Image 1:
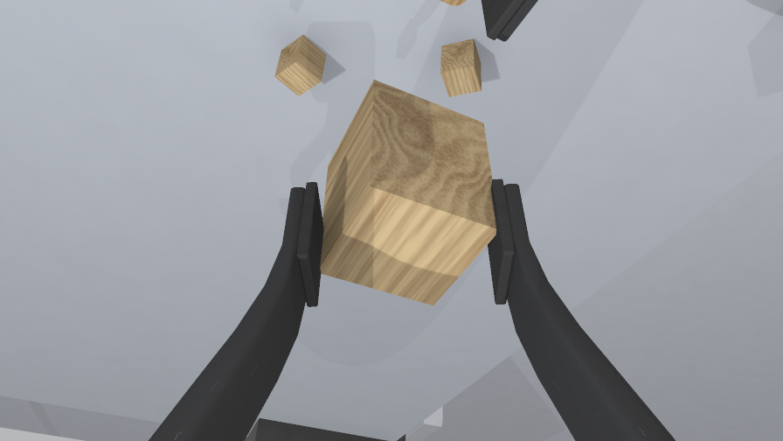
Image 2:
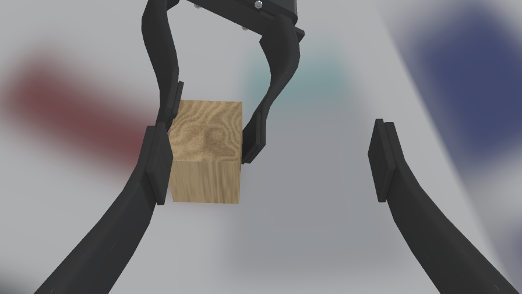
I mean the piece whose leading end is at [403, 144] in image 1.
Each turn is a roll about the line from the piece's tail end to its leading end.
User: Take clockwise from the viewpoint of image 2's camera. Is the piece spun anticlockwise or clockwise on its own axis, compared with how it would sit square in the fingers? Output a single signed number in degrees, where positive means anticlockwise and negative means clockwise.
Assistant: 27

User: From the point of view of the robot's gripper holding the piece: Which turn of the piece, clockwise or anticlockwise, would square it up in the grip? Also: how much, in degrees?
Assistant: anticlockwise, 27°

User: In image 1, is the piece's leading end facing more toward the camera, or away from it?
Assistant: away
